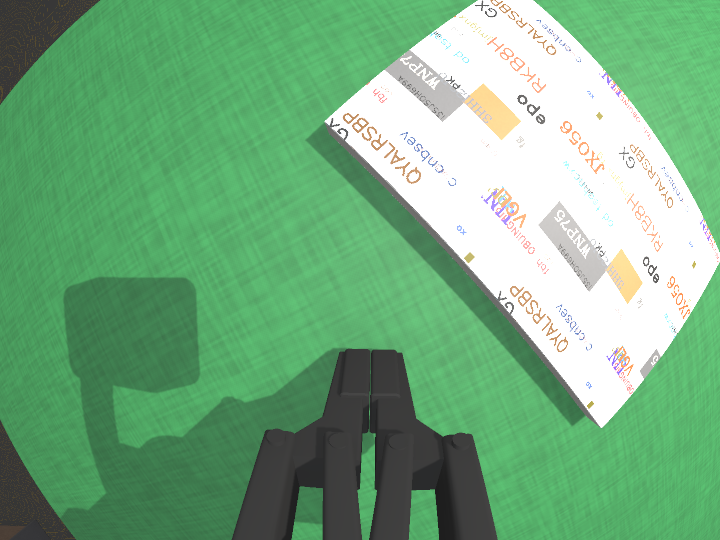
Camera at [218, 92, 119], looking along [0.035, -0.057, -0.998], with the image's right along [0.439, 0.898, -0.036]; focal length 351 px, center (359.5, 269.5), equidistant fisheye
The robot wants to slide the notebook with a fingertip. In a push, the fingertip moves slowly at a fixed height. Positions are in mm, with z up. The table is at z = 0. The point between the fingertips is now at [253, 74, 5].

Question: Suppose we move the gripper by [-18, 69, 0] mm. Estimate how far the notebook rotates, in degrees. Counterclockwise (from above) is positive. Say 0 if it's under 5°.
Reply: 0
